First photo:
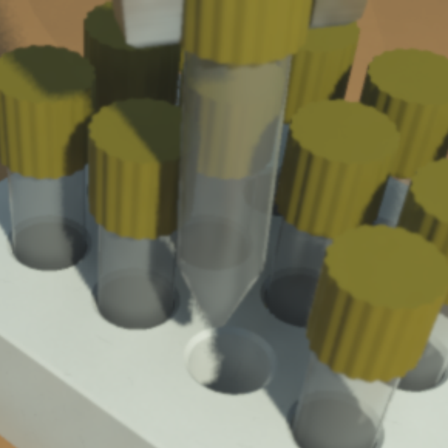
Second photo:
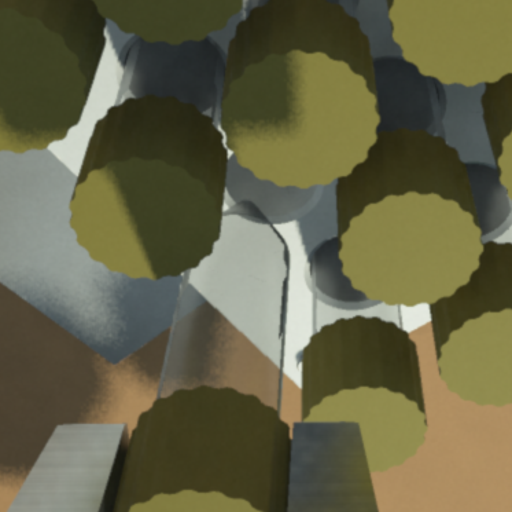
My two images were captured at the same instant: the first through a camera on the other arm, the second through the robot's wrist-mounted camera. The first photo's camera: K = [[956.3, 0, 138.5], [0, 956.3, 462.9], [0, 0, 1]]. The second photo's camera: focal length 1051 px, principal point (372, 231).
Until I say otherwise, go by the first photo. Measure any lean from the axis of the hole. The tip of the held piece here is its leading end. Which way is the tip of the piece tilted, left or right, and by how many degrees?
Right, 3 degrees
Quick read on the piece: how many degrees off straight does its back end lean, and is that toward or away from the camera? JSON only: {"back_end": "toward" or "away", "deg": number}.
{"back_end": "away", "deg": 3}
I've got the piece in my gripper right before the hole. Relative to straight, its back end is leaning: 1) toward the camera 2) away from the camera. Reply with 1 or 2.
2
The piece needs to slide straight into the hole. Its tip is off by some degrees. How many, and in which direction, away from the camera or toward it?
3 degrees, toward the camera.
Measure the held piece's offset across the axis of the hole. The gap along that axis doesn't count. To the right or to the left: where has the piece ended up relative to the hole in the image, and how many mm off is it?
To the left, 3.6 mm
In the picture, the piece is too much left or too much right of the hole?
Too much left
